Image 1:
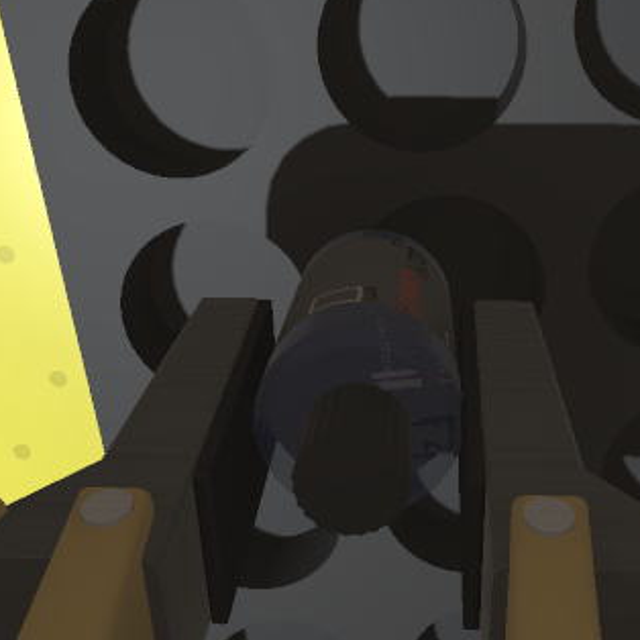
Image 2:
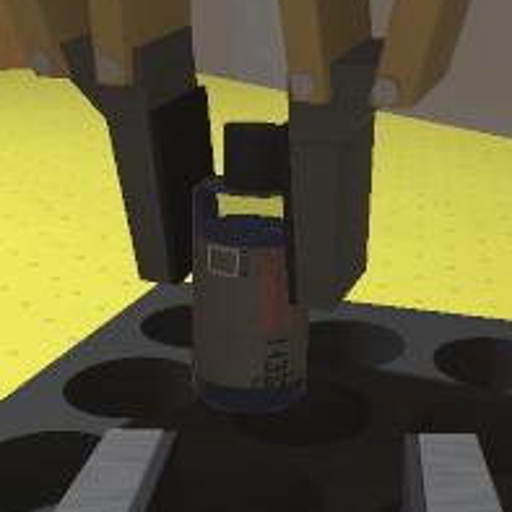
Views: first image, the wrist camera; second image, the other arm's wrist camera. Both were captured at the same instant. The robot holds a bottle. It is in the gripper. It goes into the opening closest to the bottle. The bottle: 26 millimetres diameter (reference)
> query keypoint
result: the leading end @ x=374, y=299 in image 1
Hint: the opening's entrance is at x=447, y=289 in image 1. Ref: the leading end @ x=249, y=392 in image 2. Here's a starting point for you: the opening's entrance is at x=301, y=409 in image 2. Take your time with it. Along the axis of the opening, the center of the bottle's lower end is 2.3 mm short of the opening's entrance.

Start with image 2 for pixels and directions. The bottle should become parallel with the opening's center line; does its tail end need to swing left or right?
Left
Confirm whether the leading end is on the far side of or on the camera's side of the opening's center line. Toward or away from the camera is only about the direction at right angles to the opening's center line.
Far side
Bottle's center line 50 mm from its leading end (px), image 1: x=357, y=437
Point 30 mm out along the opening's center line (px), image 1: x=449, y=360
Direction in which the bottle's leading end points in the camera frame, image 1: [0.00, -0.28, 0.96]
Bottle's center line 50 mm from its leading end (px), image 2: x=254, y=176
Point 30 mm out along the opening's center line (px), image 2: x=302, y=285
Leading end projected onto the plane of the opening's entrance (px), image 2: x=249, y=401
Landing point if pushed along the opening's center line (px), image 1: x=375, y=294
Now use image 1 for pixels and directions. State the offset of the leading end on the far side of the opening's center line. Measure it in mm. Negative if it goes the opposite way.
+2.1
